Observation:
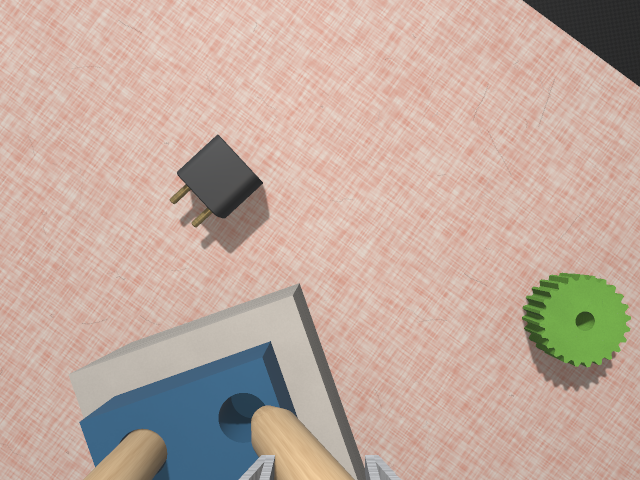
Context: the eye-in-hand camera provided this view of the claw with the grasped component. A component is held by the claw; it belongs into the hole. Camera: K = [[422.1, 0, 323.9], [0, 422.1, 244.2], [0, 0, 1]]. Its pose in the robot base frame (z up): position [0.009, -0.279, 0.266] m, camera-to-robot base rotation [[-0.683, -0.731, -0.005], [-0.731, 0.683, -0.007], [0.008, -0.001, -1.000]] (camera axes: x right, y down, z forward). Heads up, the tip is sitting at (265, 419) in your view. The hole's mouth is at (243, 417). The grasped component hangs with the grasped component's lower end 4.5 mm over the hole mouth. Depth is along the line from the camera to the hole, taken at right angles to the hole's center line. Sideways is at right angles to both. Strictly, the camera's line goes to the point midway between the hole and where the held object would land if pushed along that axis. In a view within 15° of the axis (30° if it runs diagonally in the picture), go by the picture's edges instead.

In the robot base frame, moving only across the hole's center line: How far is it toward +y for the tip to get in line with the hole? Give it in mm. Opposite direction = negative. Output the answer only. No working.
8

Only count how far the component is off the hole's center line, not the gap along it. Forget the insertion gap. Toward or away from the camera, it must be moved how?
Away from the camera

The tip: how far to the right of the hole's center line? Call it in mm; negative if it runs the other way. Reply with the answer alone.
8

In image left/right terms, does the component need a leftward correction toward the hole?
Yes

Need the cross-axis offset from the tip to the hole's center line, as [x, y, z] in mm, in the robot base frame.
[5.7, 7.5, 0.0]

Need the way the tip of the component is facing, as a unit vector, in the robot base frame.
[0.38, 0.28, -0.88]

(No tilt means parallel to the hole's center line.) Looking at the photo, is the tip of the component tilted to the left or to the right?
To the left.

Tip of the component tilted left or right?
Left

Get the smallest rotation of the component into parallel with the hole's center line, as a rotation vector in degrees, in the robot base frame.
[-17, 23, 0]

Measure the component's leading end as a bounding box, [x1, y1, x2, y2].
[251, 405, 278, 434]

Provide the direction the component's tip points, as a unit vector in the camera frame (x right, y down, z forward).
[-0.47, -0.09, 0.88]

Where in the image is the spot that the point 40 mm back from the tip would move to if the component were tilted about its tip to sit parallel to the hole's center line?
(247, 474)

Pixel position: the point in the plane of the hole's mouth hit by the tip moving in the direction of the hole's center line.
(266, 415)
